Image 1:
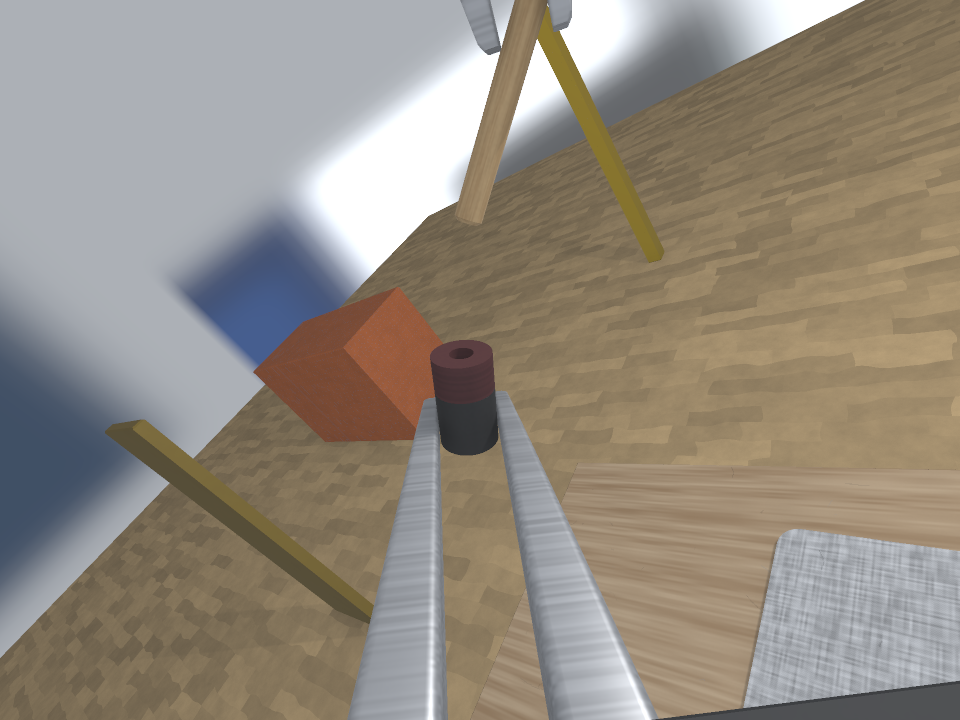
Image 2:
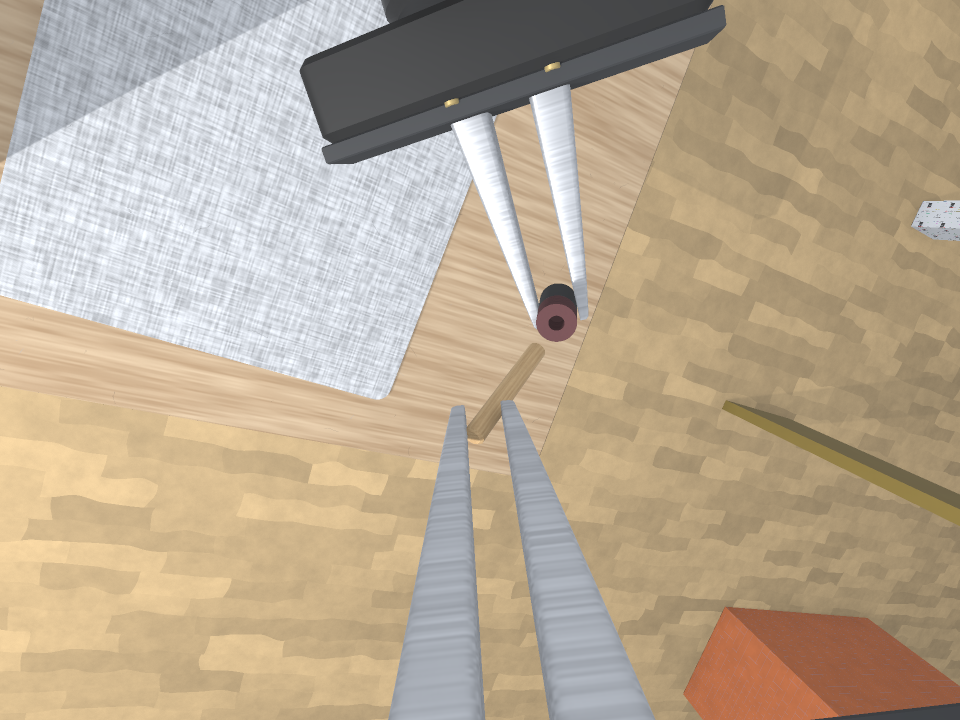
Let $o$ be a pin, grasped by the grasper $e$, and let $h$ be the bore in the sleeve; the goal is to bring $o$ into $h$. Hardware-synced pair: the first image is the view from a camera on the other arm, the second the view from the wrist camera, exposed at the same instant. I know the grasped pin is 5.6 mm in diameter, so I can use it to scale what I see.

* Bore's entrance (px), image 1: [461, 353]
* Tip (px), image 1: [467, 222]
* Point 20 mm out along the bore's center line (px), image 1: [452, 269]
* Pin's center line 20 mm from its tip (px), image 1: [498, 114]
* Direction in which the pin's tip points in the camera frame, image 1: [-0.29, 0.89, 0.34]
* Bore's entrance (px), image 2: [556, 323]
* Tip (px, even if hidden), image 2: [537, 349]
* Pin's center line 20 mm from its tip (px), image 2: [509, 388]
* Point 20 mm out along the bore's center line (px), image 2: [554, 346]
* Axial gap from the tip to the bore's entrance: 3.07 cm
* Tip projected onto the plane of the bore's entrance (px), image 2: [543, 313]
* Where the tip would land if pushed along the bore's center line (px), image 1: [478, 361]

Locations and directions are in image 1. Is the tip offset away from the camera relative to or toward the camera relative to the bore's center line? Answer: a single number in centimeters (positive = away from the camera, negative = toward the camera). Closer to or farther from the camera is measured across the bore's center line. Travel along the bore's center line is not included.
-0.47

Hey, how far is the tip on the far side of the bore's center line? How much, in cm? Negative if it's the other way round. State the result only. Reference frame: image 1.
-0.47

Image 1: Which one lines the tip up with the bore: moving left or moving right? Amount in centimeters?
Left, 0.38 cm

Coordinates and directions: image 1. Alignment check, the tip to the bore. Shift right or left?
Left

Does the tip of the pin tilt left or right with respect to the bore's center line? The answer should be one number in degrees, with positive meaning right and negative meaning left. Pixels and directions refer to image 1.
-22

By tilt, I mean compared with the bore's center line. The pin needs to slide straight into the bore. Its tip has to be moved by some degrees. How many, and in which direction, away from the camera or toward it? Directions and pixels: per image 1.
6 degrees, away from the camera.

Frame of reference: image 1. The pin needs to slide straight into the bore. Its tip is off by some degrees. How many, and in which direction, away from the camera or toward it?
6 degrees, toward the camera.
